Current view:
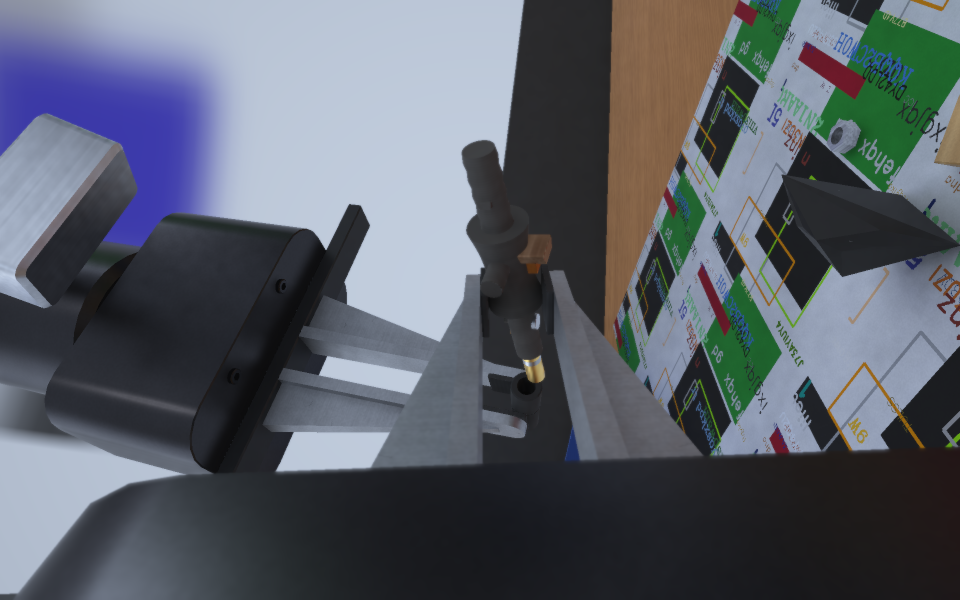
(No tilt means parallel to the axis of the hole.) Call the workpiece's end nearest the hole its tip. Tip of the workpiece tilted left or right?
Right

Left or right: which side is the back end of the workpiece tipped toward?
Left

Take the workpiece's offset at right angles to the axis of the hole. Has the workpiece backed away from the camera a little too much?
No

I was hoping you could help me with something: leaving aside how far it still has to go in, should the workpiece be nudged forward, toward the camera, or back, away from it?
back

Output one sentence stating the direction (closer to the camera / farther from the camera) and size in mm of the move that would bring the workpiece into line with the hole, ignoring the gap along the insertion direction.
Move it 2 mm farther from the camera.

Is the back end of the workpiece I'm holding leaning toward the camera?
No.

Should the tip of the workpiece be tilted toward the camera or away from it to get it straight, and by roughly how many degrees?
Away from the camera, 13.7°

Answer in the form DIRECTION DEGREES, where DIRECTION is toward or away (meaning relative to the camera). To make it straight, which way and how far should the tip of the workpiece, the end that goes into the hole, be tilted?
away 13.7

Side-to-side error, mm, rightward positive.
3 mm
